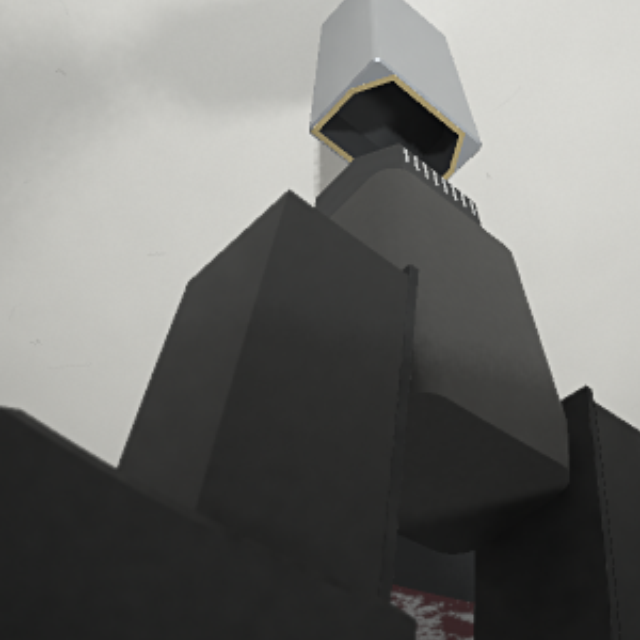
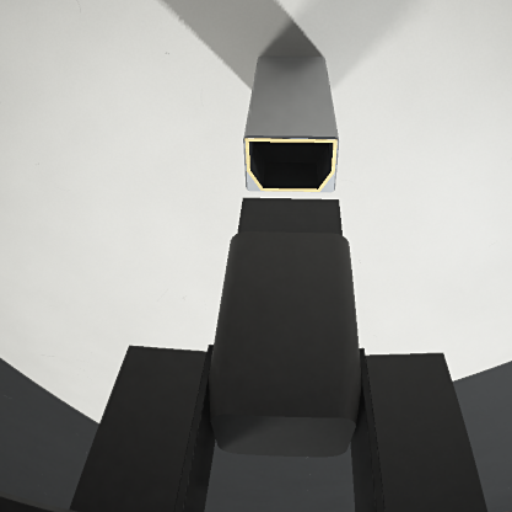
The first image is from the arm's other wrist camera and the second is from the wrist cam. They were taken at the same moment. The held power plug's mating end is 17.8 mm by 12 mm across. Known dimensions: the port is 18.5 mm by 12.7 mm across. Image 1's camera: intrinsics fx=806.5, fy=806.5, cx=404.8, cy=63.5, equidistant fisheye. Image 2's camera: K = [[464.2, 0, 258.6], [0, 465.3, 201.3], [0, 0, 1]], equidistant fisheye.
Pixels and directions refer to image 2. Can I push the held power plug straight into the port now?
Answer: Yes. It's lined up and straight, so guide it straight in.

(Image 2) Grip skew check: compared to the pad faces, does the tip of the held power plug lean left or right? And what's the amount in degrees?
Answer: 0°

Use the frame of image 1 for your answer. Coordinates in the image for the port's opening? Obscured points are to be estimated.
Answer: (396, 139)

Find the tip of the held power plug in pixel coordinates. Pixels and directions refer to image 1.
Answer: (403, 206)

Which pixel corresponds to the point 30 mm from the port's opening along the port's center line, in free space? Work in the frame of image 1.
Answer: (410, 256)

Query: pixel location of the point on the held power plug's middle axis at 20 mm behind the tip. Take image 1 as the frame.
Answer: (417, 306)

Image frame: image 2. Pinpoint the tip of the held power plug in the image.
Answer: (290, 222)

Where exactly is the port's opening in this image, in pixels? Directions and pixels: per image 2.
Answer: (290, 166)

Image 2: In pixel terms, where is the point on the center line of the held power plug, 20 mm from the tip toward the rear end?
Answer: (288, 303)

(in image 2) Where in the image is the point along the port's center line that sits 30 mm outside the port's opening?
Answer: (289, 263)

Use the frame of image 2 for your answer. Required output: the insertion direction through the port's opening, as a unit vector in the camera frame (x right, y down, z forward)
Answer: [0.06, -0.62, 0.78]

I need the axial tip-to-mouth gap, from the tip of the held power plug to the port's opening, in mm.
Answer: 19

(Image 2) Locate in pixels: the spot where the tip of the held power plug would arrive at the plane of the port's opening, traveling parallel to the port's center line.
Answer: (291, 166)

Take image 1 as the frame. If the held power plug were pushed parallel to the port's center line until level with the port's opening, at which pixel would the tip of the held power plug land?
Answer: (396, 138)
